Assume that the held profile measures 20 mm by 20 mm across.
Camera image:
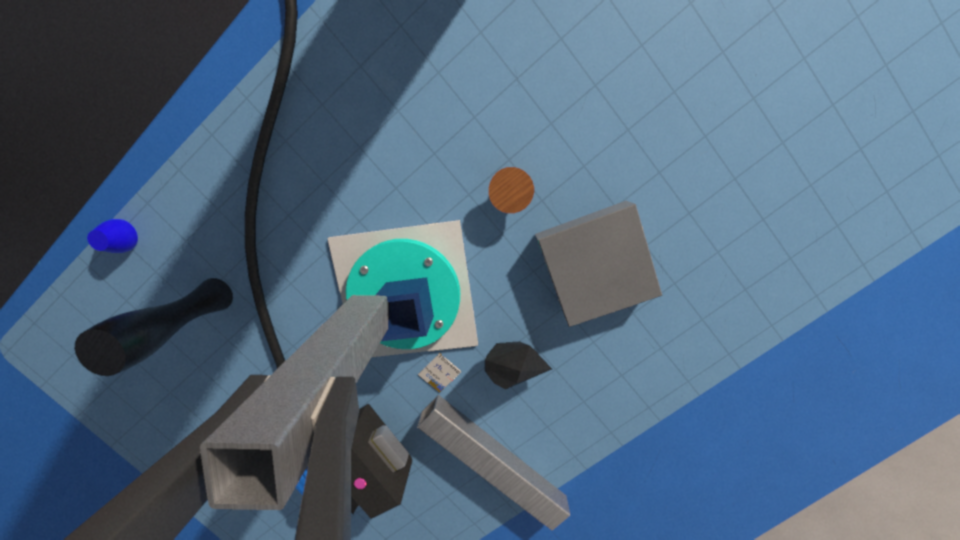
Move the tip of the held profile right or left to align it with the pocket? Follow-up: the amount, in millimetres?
Right, 13.3 mm
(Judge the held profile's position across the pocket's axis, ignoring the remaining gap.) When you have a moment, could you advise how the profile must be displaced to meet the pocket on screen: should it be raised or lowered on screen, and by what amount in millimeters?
Lowered, 8.2 mm
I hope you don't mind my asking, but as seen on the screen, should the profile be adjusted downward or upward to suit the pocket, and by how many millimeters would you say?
Downward, 8.2 mm
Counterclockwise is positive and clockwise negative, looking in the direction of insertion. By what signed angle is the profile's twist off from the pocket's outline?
-9°
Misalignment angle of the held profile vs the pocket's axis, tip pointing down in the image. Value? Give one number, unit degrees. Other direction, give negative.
2
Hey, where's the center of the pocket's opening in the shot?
(399, 317)
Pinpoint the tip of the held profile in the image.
(369, 312)
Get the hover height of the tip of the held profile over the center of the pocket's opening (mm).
14.5 mm
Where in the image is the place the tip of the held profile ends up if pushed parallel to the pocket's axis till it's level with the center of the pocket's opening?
(376, 304)
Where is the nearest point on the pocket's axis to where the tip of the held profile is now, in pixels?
(394, 327)
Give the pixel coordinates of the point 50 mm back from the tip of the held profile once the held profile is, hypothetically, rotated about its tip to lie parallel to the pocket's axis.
(337, 353)
